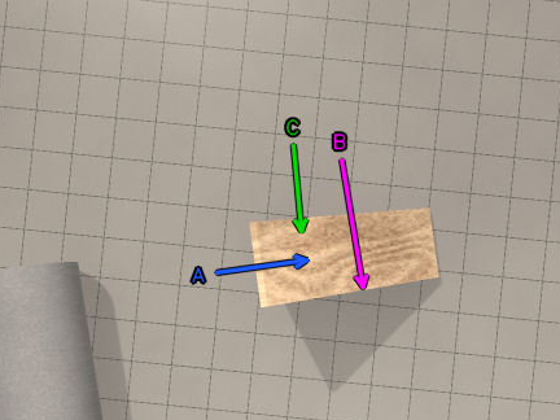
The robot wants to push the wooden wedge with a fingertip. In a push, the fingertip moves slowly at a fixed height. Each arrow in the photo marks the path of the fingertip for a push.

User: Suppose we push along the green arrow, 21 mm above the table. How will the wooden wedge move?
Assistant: It slides, and turns counterclockwise by about 15° (seen from above).
